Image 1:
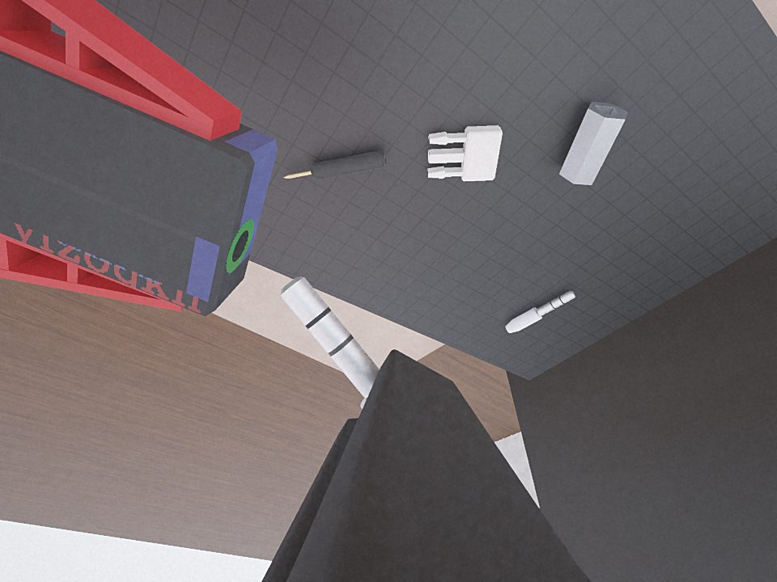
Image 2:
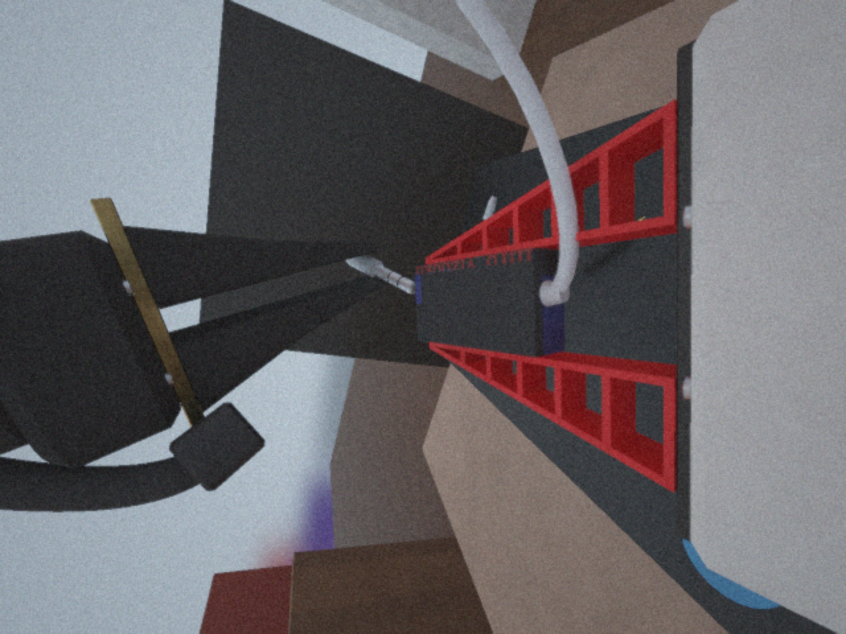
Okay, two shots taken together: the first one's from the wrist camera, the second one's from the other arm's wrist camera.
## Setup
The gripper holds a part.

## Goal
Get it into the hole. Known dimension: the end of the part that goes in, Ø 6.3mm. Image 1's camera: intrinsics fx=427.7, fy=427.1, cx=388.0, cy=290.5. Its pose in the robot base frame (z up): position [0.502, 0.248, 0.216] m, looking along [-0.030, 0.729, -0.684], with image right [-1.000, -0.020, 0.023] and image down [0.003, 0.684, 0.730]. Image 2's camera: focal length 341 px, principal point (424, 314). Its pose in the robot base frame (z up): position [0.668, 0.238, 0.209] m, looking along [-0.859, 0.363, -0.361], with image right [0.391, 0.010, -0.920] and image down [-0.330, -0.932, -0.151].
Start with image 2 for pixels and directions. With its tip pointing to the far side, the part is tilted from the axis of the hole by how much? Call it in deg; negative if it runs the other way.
15
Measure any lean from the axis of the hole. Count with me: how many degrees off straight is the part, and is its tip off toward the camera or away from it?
15 degrees, away from the camera.
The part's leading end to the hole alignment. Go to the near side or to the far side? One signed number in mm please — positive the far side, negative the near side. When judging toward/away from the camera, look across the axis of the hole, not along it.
-0.9
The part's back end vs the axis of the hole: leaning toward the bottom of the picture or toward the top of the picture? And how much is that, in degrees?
Up, 24°
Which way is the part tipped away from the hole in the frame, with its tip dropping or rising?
dropping
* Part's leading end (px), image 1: (289, 283)
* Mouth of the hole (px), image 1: (240, 246)
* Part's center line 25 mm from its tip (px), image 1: (364, 373)
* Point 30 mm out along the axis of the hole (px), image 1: (376, 303)
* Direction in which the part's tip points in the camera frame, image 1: [-0.62, -0.78, -0.07]
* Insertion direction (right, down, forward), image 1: [-0.92, -0.39, -0.08]
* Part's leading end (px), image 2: (414, 288)
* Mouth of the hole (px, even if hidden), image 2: (426, 297)
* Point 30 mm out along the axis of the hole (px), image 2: (394, 298)
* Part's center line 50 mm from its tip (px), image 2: (354, 258)
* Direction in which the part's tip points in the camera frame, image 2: [0.73, 0.41, -0.55]
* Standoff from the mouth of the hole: 11.5 mm
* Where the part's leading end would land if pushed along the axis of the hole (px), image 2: (427, 288)
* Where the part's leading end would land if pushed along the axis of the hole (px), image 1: (238, 261)
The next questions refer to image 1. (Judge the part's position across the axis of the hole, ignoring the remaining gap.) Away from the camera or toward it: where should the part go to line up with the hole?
Toward it
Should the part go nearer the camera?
Yes
